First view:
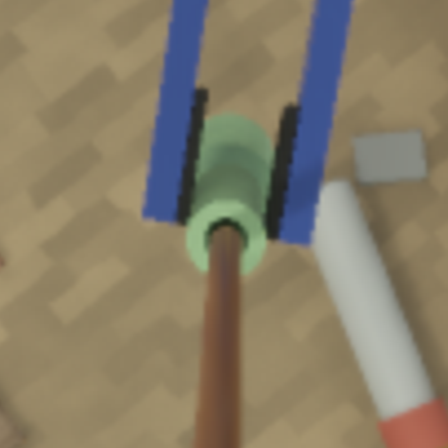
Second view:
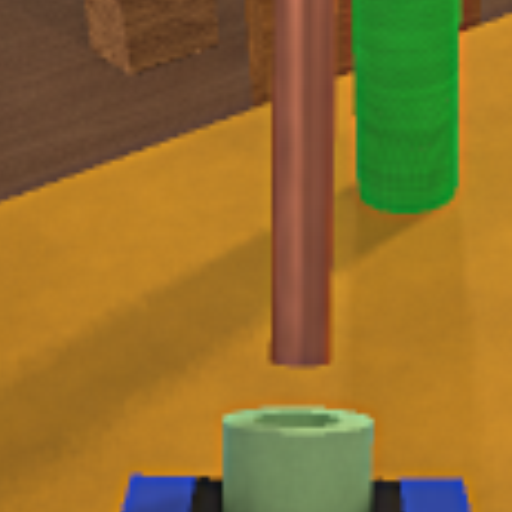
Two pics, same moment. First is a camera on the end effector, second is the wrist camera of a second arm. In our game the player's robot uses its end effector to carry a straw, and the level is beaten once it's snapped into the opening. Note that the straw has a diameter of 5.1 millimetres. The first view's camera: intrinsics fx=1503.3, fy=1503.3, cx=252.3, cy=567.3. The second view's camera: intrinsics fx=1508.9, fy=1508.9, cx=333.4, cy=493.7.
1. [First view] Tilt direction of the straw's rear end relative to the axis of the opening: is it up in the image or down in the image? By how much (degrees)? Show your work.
Leading end at (225, 242)
50 mm back along its center line: (222, 335)
If it were straight, that would be at (222, 335)
The difference has a component of 0.0 px down in the image
At about 7.55 px/mm, that's 0.0 / 7.55 = 0.0 mm
Its rear end leans asin(0.0 / 50) = 0° that way
Final answer: 0°
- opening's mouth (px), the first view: (226, 240)
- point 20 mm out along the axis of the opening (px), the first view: (224, 272)
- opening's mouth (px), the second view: (298, 419)
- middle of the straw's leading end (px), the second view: (300, 362)
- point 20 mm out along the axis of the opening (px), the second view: (301, 178)
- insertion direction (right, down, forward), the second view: [-0.02, 0.98, 0.22]
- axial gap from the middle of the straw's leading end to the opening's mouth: 5.0 mm
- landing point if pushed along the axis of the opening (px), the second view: (299, 421)
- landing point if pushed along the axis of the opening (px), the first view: (226, 235)

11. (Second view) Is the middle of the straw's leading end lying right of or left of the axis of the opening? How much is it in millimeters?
0.2 mm right
